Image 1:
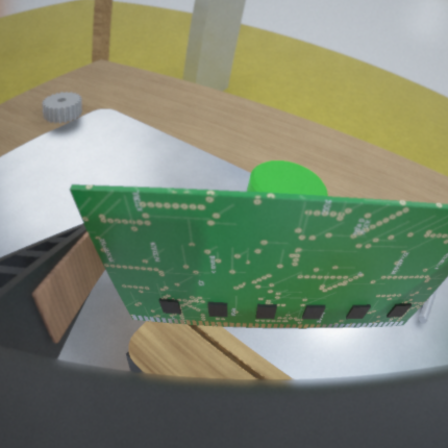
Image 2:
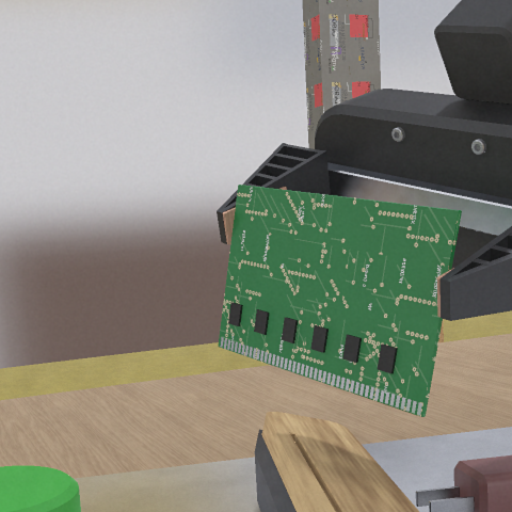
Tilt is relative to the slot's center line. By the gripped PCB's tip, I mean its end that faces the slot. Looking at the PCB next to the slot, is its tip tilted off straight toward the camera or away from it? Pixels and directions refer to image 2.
Its tip is tilted off away from the camera.
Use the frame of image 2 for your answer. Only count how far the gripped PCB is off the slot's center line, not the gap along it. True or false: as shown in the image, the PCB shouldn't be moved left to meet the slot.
True
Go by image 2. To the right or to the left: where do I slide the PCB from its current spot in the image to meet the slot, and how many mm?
To the right, 7.7 mm
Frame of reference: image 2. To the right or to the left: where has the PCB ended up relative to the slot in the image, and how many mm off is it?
To the left, 7.7 mm
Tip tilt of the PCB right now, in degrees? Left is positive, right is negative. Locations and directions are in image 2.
-3°
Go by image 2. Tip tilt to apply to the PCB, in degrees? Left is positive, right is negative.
+3°
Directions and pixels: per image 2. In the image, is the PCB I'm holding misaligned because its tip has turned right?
Yes
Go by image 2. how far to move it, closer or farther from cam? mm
farther, 13.6 mm
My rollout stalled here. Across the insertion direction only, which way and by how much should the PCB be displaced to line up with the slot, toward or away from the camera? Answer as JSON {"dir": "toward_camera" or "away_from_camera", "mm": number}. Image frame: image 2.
{"dir": "away_from_camera", "mm": 13.6}
